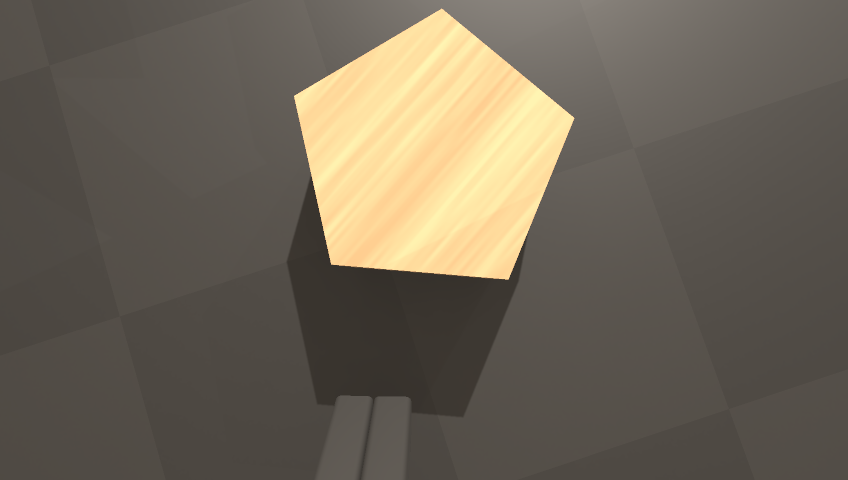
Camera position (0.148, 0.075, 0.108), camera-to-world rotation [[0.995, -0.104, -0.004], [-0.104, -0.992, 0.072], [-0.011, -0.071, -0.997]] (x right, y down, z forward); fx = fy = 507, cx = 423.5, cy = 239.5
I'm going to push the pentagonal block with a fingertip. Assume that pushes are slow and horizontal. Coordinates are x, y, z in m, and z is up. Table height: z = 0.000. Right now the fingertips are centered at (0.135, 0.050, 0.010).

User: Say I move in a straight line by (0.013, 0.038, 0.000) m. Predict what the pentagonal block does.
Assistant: It slides along with almost no turn.

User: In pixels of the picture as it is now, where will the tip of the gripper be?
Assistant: (419, 207)
